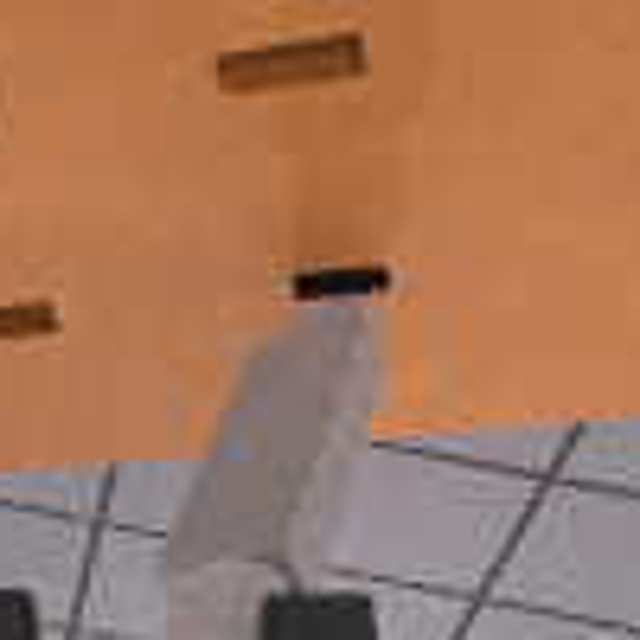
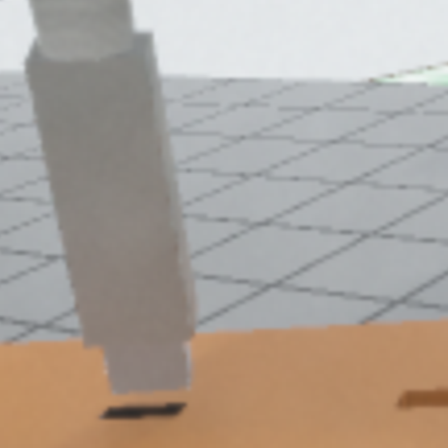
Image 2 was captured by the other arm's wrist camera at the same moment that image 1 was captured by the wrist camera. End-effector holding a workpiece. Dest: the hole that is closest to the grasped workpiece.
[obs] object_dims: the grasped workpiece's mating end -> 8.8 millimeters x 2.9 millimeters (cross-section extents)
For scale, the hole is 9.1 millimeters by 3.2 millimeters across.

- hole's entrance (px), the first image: [340, 282]
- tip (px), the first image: [333, 315]
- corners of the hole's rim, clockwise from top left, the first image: [291, 276], [385, 264], [390, 289], [297, 300]
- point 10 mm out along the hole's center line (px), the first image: [336, 357]
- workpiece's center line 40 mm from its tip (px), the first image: [236, 580]
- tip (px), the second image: [153, 383]
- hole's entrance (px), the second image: [142, 411]
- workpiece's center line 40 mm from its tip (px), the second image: [91, 60]
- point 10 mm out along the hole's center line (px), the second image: [126, 327]
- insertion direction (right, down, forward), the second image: [0.12, 0.96, 0.25]
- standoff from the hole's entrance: 2.4 mm
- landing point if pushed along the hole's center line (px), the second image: [156, 403]
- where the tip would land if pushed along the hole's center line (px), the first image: [334, 298]
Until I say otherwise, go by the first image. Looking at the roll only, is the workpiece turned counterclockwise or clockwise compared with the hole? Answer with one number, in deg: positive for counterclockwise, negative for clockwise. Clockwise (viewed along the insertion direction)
12
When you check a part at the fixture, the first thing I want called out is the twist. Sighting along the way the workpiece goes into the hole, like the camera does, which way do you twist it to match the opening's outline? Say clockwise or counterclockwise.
clockwise
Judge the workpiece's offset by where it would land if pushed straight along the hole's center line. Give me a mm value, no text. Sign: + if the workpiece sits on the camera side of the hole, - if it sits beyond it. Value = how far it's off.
-2.0
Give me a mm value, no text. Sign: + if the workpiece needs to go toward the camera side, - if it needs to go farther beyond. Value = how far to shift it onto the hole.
2.0
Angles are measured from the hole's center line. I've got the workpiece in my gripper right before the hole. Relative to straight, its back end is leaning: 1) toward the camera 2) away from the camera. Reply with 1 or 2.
1
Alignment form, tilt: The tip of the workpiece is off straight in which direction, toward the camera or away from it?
The tip is off straight by 12° away from the camera.
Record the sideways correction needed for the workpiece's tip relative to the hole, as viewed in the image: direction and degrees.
Left, 9°
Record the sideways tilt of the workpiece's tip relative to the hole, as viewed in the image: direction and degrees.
Right, 9°
